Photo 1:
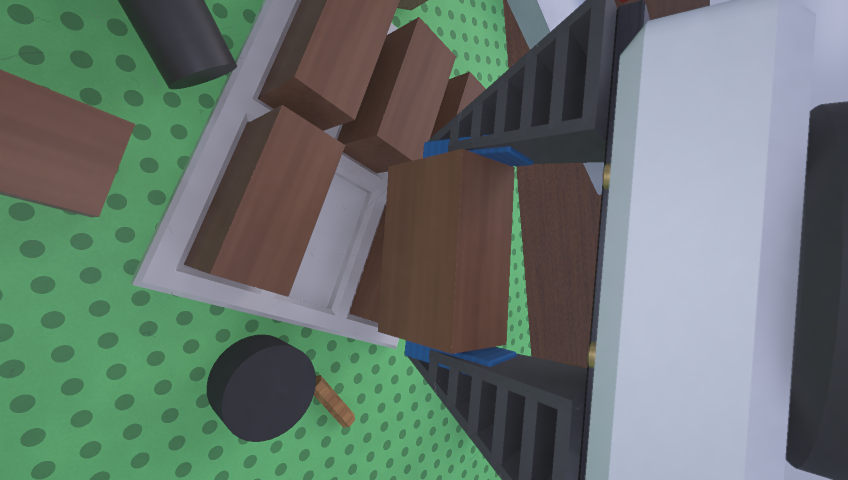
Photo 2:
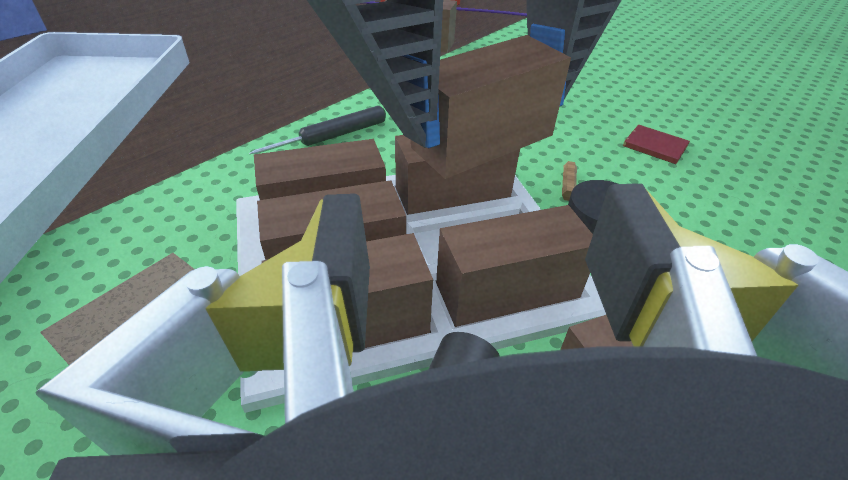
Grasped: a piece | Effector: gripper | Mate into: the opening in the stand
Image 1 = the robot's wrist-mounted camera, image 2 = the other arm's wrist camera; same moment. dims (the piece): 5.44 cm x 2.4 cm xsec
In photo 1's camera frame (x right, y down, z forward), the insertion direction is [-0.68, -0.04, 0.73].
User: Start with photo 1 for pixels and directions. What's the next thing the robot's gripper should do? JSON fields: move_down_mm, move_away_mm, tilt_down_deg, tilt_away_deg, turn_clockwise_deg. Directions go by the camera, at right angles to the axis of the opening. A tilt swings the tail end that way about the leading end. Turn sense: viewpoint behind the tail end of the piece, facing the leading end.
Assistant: {"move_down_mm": -2.1, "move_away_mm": -6.5, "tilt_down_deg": 2, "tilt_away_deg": 1, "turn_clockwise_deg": 16}
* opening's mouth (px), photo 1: (331, 238)
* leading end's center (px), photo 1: (411, 250)
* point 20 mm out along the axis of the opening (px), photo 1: (358, 240)
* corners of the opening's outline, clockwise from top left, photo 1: (329, 165), (374, 192), (333, 310), (280, 294)
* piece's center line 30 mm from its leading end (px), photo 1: (477, 252)
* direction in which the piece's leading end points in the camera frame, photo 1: [-0.67, 0.00, 0.74]
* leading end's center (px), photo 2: (483, 141)
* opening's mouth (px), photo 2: (477, 231)
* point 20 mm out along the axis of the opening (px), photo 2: (482, 197)
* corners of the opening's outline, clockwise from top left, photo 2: (412, 224), (520, 205), (544, 238), (428, 261)
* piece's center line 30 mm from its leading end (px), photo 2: (491, 71)
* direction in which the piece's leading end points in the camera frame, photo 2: [-0.01, 0.70, 0.71]
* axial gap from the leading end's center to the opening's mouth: 43.5 mm
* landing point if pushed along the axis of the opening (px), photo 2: (472, 222)
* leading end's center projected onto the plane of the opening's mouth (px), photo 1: (344, 244)
